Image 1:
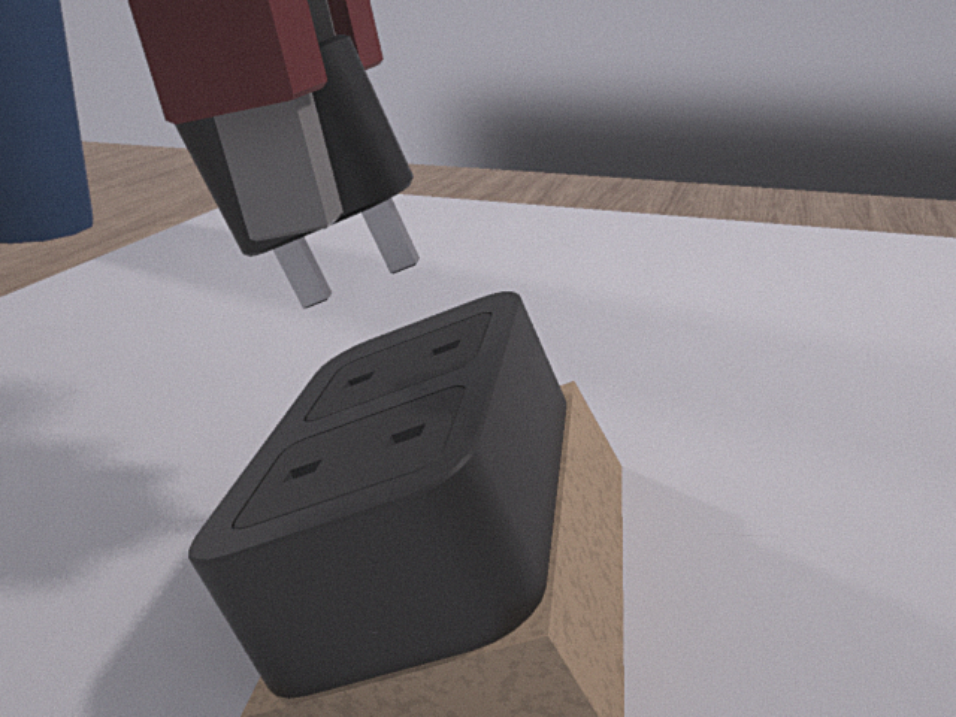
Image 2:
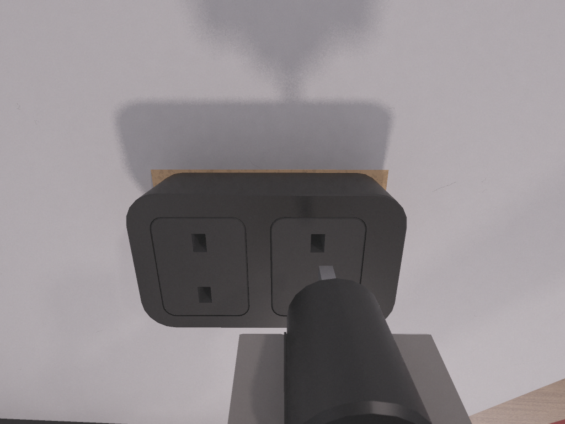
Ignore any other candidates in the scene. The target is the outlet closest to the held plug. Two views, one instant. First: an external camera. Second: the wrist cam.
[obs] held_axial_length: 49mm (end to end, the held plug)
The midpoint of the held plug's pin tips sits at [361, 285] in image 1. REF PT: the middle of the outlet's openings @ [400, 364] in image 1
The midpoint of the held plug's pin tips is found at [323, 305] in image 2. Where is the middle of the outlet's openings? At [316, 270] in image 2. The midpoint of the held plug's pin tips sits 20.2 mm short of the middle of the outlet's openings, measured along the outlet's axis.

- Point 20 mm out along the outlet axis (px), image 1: [362, 286]
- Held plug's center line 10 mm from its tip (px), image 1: [341, 244]
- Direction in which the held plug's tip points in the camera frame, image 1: [0.40, 0.87, 0.29]
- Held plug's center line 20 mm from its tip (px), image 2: [332, 356]
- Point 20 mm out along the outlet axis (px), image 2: [322, 304]
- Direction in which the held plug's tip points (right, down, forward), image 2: [0.00, -0.36, 0.93]
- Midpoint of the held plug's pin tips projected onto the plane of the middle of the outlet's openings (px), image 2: [316, 270]
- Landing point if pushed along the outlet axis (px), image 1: [400, 364]
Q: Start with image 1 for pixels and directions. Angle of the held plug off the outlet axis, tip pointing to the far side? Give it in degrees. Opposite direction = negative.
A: 0
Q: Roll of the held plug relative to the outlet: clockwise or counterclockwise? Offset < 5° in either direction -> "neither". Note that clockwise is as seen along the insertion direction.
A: neither
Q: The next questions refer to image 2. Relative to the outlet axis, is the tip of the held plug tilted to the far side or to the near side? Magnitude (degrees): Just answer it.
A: 0°
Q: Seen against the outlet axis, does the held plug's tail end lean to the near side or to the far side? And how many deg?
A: 0°
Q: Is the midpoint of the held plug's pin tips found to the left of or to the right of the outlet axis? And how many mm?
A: 0 mm
